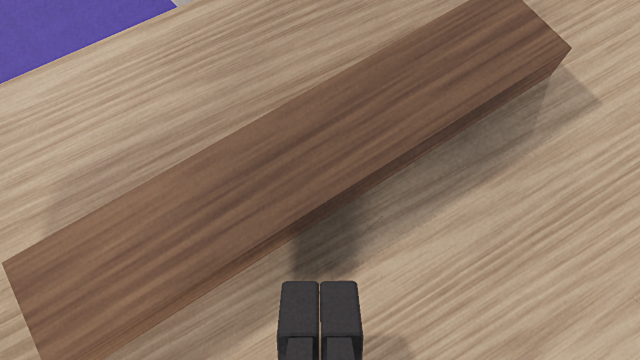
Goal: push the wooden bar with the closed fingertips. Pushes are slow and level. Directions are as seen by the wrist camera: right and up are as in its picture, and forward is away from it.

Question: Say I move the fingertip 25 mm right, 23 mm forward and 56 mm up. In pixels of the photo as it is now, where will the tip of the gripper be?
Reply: [401, 95]

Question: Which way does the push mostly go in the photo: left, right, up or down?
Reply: up

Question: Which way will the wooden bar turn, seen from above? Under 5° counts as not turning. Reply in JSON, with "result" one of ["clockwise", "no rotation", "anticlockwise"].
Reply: {"result": "anticlockwise"}
